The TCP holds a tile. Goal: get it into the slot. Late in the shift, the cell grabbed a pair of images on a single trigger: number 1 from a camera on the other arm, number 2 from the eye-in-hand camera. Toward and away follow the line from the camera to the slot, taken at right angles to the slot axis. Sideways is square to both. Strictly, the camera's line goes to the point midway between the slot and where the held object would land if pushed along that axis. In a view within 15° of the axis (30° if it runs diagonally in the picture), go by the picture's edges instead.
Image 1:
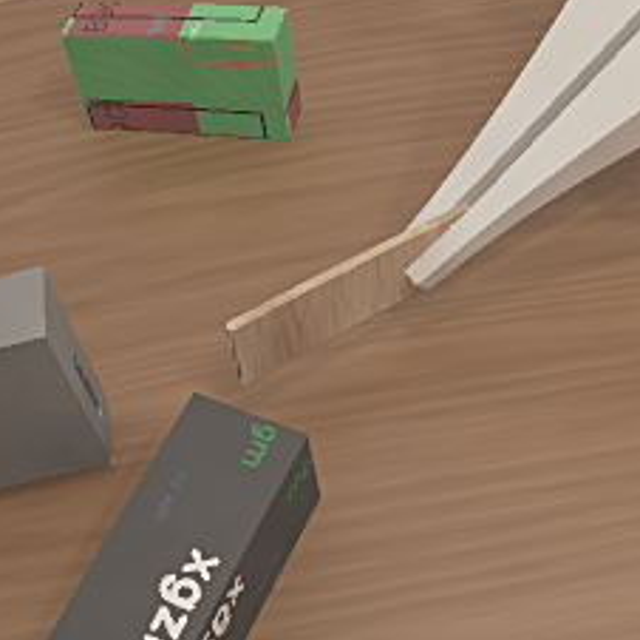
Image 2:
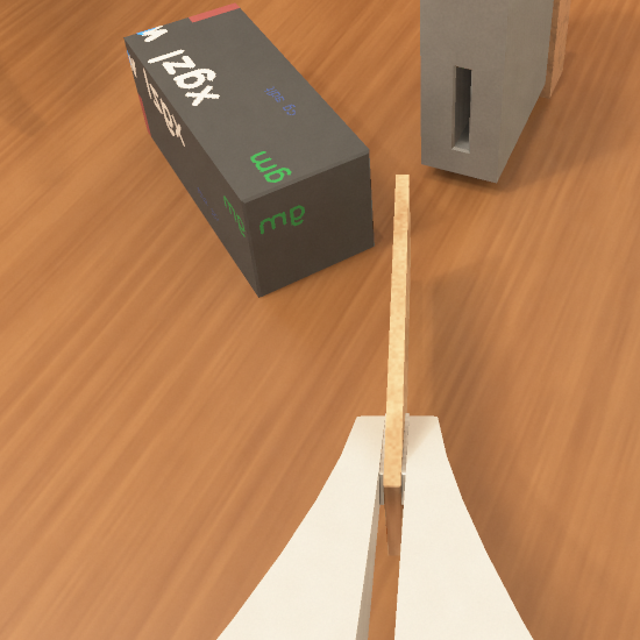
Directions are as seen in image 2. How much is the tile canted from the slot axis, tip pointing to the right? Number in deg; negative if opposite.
-19

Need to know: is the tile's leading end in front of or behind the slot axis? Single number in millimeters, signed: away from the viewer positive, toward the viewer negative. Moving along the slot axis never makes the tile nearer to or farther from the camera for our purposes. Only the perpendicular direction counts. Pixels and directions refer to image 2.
+0.4
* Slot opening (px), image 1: (88, 387)
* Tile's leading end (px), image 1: (234, 355)
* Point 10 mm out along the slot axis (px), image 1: (122, 379)
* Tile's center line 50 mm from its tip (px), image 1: (384, 276)
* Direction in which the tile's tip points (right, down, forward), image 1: [-0.84, 0.50, -0.22]
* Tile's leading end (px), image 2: (403, 214)
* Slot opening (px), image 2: (461, 111)
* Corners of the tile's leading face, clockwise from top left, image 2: (395, 174), (409, 174), (410, 251), (398, 251)
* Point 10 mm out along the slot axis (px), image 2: (449, 132)
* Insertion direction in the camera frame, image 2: [0.35, -0.64, 0.69]
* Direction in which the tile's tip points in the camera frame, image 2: [0.00, -0.69, 0.72]
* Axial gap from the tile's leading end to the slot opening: 42.6 mm
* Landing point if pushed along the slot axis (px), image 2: (461, 112)
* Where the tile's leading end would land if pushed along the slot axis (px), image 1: (89, 388)
